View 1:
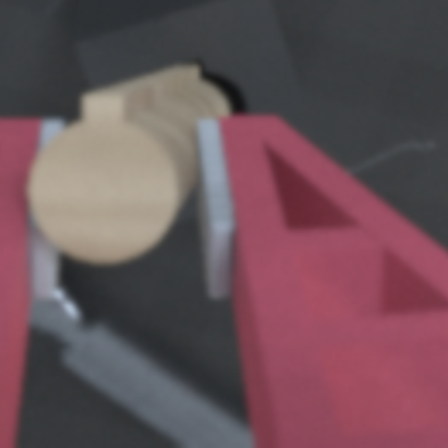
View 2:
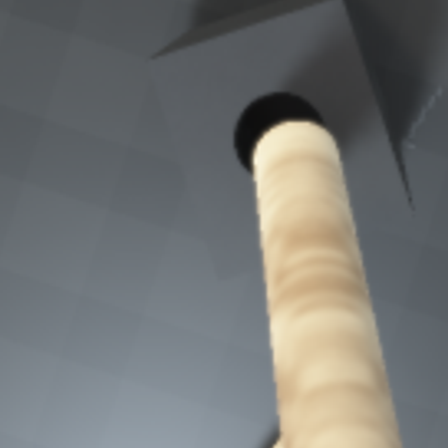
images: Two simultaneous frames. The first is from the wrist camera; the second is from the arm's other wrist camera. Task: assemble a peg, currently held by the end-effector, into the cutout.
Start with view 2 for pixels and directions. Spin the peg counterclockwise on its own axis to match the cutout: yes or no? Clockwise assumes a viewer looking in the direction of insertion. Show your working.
Across its tip, its midline runs from [254, 161] to [337, 157]
Matched to the cutout, that would run from [256, 172] to [336, 146]
So it's rolled about 17° clockwise
Answer: Yes
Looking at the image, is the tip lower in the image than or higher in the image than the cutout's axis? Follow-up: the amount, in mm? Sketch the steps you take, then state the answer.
Tip at [296, 159], cutout at [280, 138]
Gap along the axis ≈ 5.4 mm
Pushed straight in, it lands at [298, 151]
Its miss has a component of 12.4 px down in the image
Scale that way ≈ 8.42 px/mm
Offset = 12.4 / 8.42 = 1.5 mm
Answer: 1.5 mm lower
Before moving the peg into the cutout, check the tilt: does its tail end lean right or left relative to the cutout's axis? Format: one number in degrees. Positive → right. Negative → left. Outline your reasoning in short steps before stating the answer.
Tip at [296, 159]
30 mm back along its center line: [320, 312]
If it were straight, that would be at [283, 215]
The difference has a component of 36.6 px right
At about 10.59 px/mm, that's 36.6 / 10.59 = 3.5 mm
Its tail end leans asin(3.5 / 30) = 7° that way, so its tip points left
Answer: 7
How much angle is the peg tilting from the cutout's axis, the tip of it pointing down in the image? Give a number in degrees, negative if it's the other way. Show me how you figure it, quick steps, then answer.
Tip at [296, 159]
30 mm back along its center line: [320, 312]
If it were straight, that would be at [283, 215]
The difference has a component of 101.8 px down in the image
At about 10.63 px/mm, that's 101.8 / 10.63 = 9.6 mm
Its tail end leans asin(9.6 / 30) = 19° that way, so its tip points up in the image
Answer: -19
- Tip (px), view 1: [188, 118]
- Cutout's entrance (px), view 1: [203, 112]
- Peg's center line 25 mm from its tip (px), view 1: [171, 132]
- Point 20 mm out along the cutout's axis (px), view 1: [213, 178]
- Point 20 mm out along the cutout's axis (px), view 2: [270, 169]
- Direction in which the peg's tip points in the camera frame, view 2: [-0.10, -0.31, 0.95]
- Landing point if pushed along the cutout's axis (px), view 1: [186, 102]
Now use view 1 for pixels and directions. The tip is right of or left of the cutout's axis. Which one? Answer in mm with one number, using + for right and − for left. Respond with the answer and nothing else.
-1.9
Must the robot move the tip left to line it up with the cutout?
No
